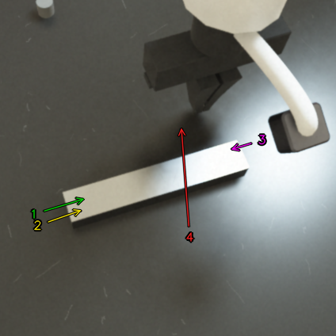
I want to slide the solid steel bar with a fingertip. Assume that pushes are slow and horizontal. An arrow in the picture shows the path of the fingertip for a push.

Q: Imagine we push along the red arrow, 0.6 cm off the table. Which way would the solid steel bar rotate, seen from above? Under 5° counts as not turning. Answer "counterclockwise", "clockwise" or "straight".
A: counterclockwise
